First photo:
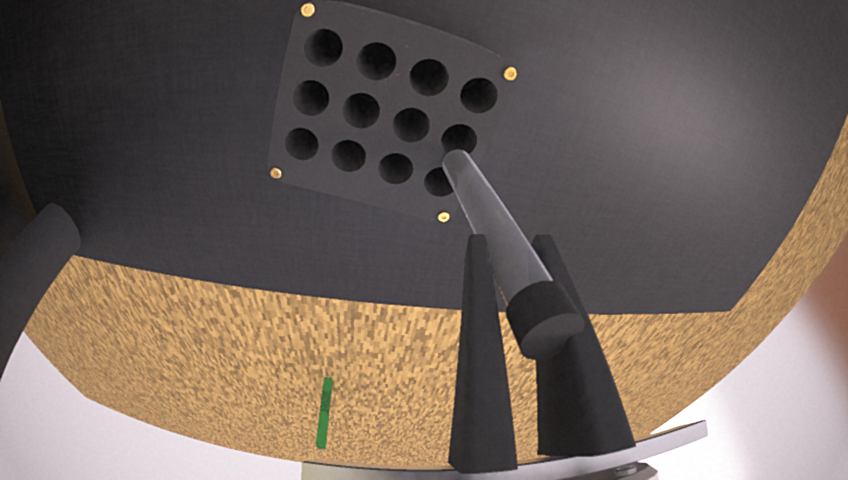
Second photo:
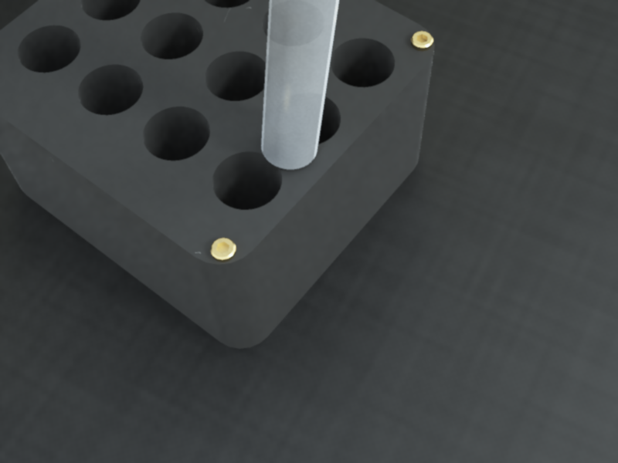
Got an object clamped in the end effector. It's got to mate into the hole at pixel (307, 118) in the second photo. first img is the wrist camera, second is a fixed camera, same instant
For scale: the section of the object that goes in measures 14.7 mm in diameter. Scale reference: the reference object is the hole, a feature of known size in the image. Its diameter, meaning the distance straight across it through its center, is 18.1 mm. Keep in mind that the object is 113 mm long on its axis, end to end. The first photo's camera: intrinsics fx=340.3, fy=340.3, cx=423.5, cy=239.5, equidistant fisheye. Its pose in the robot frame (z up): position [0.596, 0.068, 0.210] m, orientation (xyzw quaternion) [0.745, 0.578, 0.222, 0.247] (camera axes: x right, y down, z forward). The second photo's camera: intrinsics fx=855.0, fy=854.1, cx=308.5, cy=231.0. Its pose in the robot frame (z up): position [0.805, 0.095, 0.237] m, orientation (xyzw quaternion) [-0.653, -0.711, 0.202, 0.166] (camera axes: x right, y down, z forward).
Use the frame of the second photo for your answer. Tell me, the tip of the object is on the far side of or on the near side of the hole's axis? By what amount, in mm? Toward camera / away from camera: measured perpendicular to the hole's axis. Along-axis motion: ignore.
near side, 10 mm
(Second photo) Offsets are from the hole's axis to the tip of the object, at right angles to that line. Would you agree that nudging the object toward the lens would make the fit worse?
Yes
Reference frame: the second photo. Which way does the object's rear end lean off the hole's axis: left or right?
right
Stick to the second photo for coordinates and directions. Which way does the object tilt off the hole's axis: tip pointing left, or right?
left
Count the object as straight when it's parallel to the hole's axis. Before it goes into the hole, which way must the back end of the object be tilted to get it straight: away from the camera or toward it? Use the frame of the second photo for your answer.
The back end must be tilted 2° toward the camera.
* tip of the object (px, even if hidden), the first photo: [456, 162]
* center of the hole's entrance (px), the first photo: [459, 140]
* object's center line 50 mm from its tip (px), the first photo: [484, 210]
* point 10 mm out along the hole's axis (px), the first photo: [462, 148]
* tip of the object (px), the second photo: [289, 149]
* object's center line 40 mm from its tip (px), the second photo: [300, 38]
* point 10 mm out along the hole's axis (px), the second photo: [306, 95]
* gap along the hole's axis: 1 mm
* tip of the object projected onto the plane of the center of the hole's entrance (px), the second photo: [289, 151]
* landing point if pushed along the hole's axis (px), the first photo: [456, 161]
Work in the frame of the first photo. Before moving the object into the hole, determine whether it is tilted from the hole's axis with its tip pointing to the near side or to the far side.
far side
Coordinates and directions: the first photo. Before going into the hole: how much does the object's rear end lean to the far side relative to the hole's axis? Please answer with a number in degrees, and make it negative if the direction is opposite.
-2
